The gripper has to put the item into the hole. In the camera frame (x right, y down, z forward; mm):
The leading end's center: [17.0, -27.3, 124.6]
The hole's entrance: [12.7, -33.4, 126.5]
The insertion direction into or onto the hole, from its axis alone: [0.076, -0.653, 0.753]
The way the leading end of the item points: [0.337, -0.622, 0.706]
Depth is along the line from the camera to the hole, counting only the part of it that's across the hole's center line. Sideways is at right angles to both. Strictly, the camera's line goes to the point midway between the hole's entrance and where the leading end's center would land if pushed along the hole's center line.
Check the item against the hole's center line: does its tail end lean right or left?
left

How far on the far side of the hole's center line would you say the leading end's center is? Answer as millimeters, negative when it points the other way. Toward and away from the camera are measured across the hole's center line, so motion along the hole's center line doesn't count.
+3.8

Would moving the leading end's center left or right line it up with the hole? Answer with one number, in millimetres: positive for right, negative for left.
-4.4
